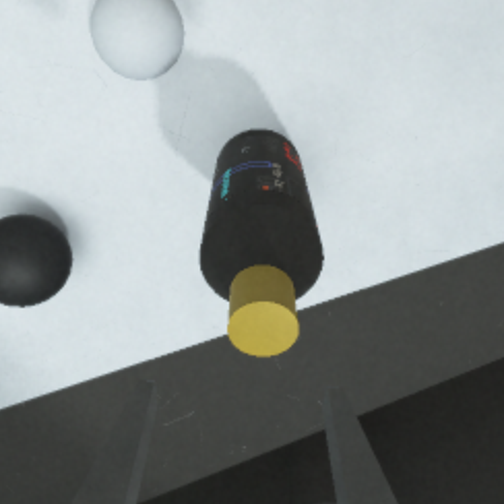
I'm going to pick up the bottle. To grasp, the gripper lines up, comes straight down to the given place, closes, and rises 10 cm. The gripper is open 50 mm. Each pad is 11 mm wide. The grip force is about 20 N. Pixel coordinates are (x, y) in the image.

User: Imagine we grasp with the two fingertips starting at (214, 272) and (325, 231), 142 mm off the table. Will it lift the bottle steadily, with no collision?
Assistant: No
